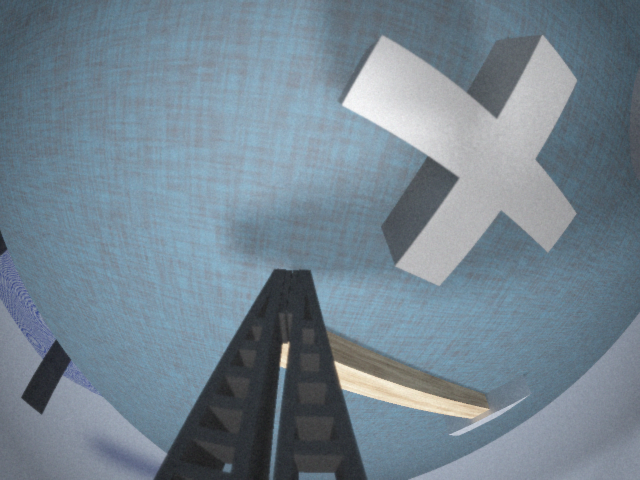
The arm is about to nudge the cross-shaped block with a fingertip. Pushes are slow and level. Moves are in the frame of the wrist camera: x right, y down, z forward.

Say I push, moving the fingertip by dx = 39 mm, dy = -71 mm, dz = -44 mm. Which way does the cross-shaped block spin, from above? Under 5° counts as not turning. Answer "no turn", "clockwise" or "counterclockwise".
clockwise

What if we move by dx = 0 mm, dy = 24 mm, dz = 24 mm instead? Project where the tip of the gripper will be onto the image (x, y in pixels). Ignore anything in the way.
[298, 325]
